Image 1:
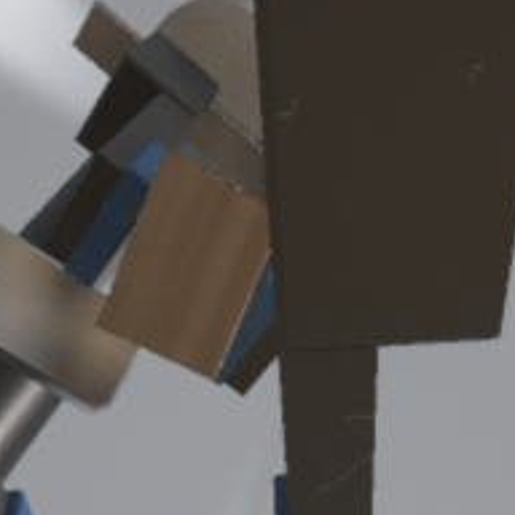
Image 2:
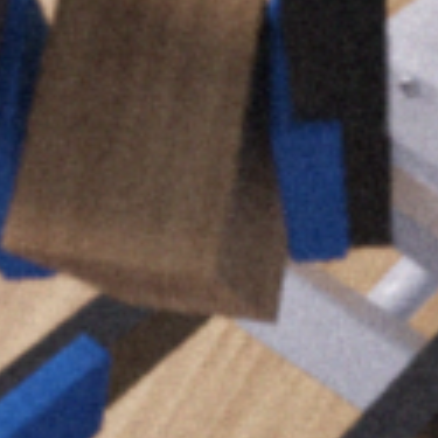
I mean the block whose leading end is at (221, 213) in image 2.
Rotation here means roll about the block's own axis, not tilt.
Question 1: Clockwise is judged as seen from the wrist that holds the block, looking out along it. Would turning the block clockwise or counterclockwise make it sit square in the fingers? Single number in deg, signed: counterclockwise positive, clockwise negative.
+12
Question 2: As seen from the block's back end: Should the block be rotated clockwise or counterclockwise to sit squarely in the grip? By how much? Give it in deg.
counterclockwise, 12°
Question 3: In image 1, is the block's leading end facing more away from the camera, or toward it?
toward
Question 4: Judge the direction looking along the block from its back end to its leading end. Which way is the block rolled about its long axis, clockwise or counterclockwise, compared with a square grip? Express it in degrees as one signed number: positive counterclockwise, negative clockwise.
-12
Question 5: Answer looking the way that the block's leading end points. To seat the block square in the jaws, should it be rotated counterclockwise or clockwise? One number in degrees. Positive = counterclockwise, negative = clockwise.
+12
